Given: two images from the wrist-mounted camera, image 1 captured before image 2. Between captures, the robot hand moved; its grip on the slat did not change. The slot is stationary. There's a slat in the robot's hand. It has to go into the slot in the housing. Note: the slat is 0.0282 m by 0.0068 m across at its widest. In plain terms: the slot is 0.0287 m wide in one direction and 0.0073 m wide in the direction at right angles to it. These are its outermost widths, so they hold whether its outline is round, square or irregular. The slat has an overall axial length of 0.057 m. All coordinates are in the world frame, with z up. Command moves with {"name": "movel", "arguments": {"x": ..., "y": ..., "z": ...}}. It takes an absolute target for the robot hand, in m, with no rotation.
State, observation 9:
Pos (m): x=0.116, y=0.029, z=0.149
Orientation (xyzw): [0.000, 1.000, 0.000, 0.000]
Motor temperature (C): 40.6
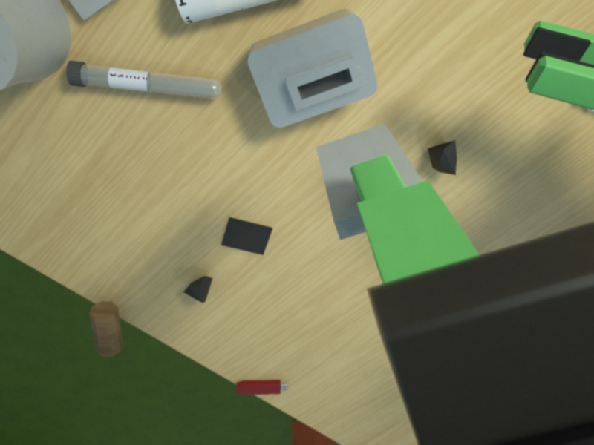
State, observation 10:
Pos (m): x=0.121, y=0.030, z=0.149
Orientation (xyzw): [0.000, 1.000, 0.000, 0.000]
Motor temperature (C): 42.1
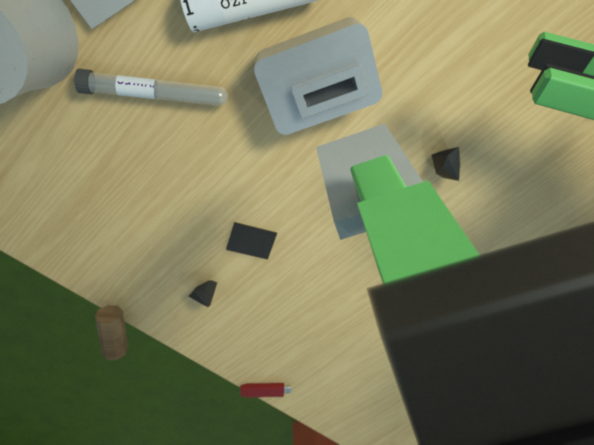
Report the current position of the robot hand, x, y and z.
x=0.121, y=0.030, z=0.149
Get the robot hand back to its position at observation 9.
{"name": "movel", "arguments": {"x": 0.116, "y": 0.029, "z": 0.149}}
